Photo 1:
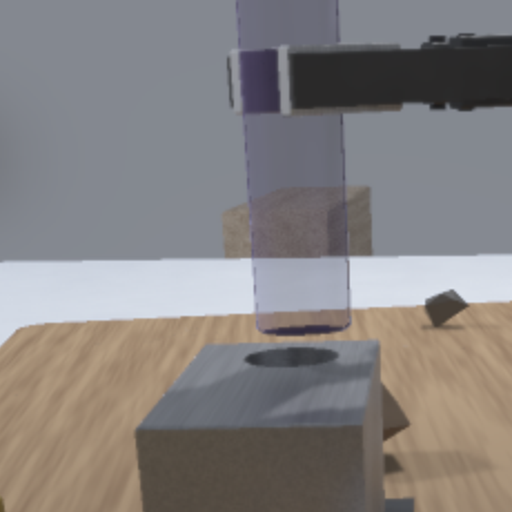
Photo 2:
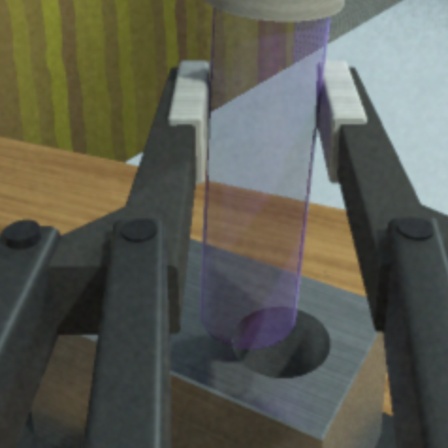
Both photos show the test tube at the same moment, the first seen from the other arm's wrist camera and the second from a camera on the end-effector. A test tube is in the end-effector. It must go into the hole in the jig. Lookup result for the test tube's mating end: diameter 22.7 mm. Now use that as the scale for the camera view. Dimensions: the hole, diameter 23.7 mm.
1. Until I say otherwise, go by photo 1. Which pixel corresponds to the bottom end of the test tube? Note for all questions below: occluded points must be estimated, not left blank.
(304,330)
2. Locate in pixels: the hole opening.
(291,357)
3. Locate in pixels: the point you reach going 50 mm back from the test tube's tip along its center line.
(292,106)
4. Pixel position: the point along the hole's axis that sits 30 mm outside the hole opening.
(284,231)
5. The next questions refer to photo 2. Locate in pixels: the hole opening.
(281,340)
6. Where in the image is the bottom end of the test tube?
(247,315)
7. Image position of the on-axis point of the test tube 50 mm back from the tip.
(262,129)
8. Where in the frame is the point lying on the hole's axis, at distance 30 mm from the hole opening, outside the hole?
(283,235)
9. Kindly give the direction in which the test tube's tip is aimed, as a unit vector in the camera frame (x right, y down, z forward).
[-0.06, 0.91, 0.41]
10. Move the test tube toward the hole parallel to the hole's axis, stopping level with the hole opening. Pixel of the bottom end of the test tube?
(247,341)
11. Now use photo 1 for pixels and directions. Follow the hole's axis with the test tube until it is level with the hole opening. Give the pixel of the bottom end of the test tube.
(305,362)
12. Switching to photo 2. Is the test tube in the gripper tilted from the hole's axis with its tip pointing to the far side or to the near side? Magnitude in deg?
far side, 1°
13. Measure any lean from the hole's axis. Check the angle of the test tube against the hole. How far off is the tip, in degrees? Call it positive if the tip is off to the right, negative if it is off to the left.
-4°
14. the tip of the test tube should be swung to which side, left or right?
right
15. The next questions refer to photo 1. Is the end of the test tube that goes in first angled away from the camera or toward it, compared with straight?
toward
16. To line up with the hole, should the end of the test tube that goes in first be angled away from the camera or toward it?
away
